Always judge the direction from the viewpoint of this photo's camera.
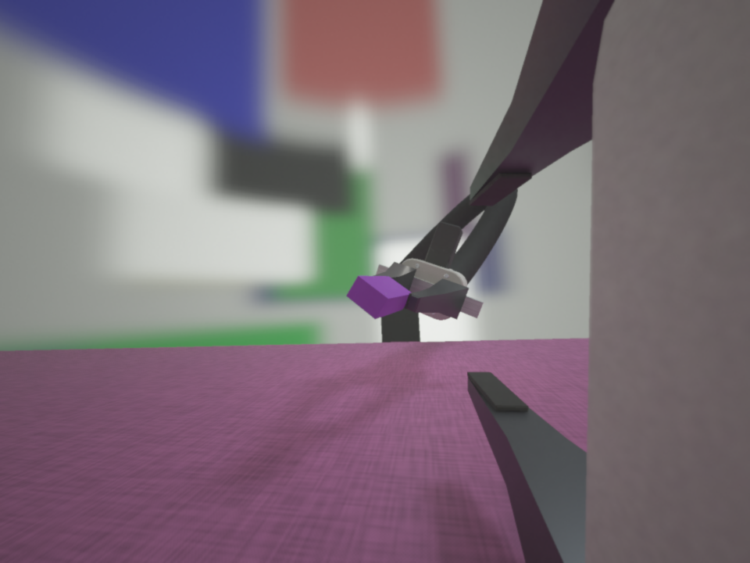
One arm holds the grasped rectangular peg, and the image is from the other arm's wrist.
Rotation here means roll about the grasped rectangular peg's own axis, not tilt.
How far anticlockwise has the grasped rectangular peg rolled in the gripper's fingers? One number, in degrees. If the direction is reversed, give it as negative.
-14.5
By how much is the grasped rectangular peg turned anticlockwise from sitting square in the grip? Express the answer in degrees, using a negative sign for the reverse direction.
-14.5
